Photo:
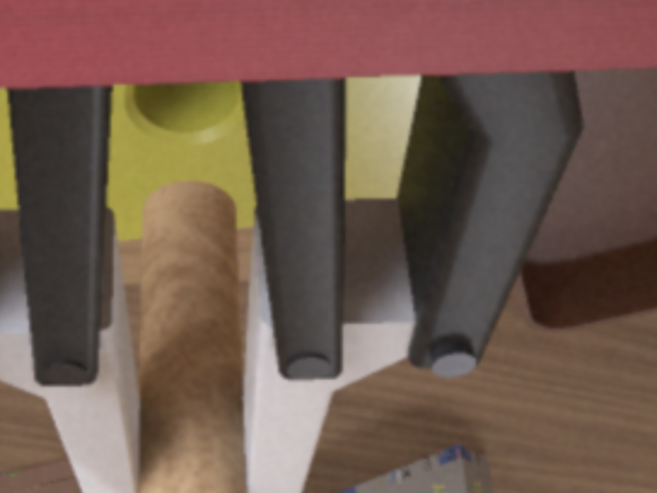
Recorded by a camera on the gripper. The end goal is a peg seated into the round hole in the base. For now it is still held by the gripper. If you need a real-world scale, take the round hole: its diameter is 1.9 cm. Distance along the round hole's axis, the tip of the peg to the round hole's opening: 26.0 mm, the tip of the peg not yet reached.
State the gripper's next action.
It's lined up and straight, so slide it straight in.
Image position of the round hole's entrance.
x=186, y=100
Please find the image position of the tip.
x=189, y=212
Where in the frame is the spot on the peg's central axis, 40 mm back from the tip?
x=192, y=427
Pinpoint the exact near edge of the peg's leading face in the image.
x=188, y=180
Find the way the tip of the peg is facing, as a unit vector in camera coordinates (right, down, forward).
[0.00, -0.89, 0.45]
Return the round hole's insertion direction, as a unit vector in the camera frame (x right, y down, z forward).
[-0.01, -0.89, 0.45]
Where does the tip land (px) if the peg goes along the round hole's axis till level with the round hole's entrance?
x=186, y=96
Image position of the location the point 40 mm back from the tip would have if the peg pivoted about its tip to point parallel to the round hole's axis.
x=194, y=427
